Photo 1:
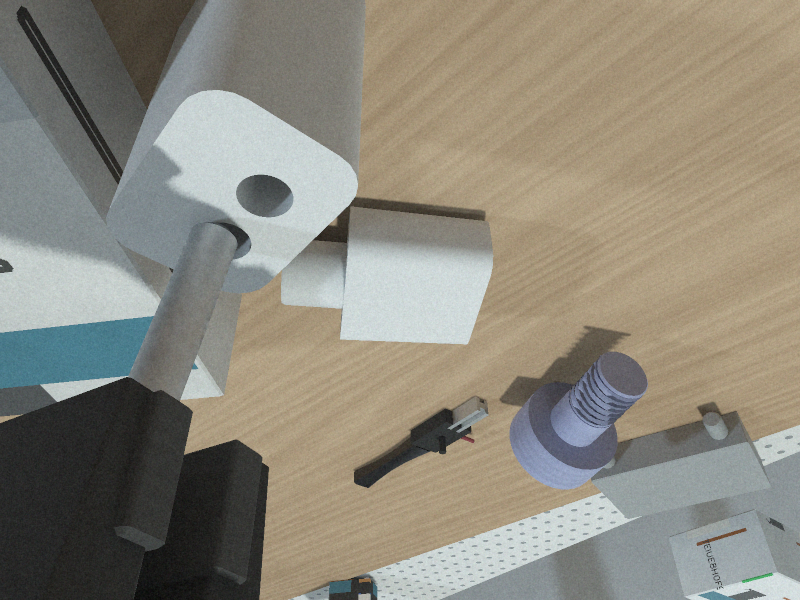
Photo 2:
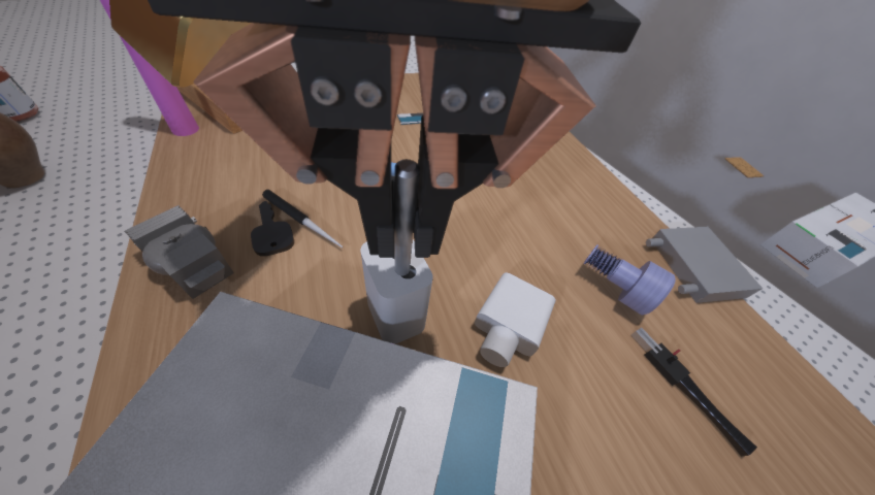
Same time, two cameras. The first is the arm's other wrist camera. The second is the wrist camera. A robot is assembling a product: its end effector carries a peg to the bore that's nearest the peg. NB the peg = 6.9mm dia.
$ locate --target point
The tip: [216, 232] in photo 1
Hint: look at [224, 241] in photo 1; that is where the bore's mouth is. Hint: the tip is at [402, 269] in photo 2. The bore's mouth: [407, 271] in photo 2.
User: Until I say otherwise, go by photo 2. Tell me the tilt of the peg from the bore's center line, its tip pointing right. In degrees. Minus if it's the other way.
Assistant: -1
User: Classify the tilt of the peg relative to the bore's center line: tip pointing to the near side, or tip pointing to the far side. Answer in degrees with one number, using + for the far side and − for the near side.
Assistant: +11
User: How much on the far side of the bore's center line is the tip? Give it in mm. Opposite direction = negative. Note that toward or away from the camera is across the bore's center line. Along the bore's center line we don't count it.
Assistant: +0.6
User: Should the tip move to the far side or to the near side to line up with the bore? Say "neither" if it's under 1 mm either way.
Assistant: neither
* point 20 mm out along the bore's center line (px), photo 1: [200, 351]
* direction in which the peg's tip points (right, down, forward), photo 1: [0.16, -0.81, 0.57]
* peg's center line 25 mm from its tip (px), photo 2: [403, 243]
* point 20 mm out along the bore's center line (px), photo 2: [409, 243]
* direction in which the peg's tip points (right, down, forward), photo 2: [-0.12, 0.47, 0.88]
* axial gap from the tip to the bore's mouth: 0.6 mm
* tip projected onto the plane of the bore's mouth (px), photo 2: [402, 270]
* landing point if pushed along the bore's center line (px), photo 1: [217, 229]
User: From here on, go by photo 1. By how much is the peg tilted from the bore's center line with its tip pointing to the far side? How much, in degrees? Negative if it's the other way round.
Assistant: -8
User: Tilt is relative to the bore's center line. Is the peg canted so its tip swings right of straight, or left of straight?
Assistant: Right
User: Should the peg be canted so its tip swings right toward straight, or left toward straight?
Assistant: Left
